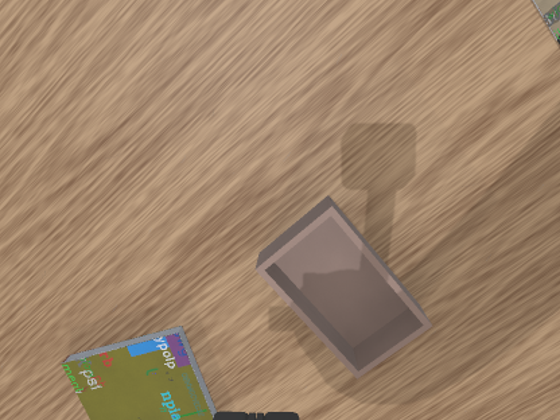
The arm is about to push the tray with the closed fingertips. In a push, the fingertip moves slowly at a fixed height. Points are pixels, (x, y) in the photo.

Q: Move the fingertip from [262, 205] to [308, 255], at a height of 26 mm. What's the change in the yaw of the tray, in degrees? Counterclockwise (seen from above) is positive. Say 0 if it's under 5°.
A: 0
